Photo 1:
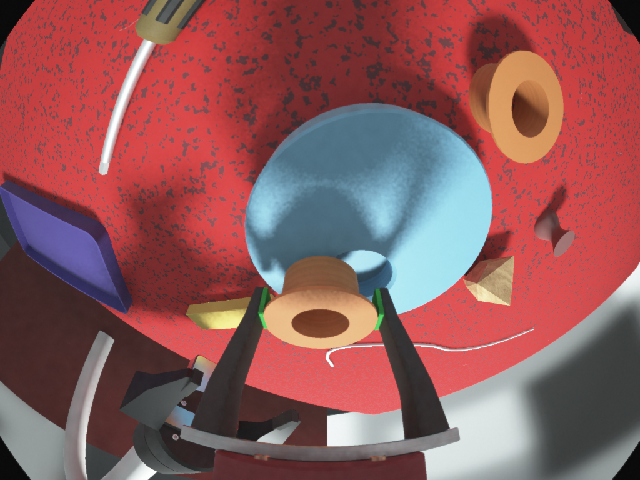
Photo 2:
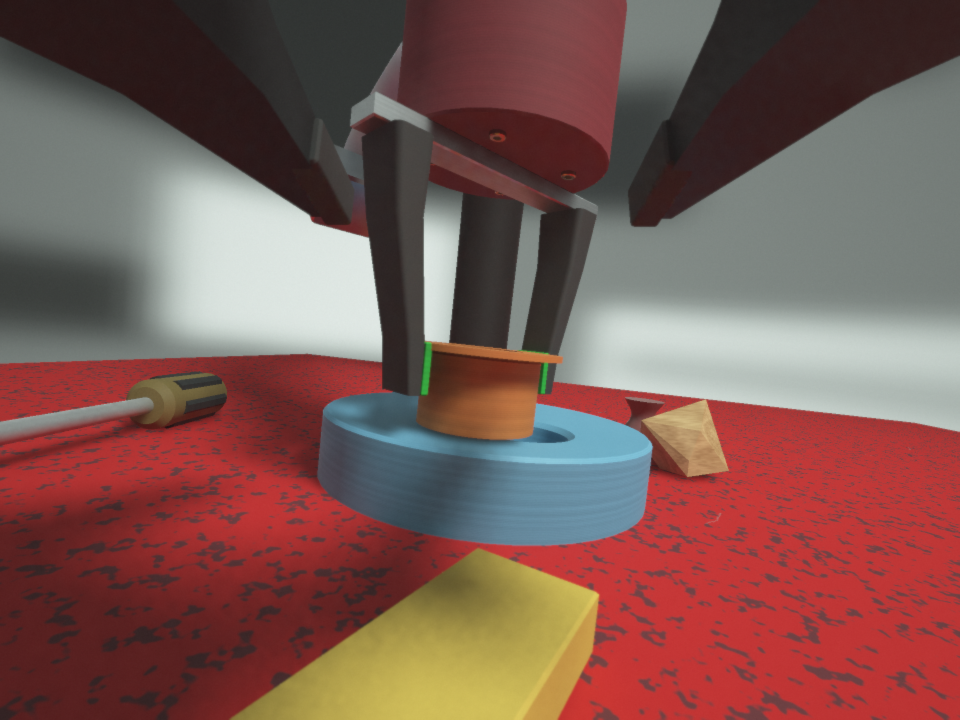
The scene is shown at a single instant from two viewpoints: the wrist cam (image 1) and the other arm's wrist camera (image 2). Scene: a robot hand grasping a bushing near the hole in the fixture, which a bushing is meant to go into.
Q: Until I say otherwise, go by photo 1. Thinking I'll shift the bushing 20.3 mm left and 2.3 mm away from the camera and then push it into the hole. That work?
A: No. That move goes the wrong way. Move the bushing 20.3 mm right and 2.3 mm away from the camera. Then slide it straight in.
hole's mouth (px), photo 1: x=357, y=280
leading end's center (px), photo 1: x=320, y=282
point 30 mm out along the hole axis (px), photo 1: x=363, y=327
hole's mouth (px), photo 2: x=514, y=428
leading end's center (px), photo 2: x=474, y=425
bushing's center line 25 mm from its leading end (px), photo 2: x=482, y=352
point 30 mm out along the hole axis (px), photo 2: x=523, y=347
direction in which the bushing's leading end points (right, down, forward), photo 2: [-0.11, 0.99, 0.04]
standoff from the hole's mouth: 2.2 mm
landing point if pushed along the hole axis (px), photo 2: x=473, y=431
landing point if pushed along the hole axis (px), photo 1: x=320, y=279

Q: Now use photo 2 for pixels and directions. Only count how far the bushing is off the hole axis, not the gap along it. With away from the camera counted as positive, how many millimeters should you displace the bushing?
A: 14.6 mm

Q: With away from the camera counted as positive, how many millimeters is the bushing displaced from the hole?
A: -14.6 mm
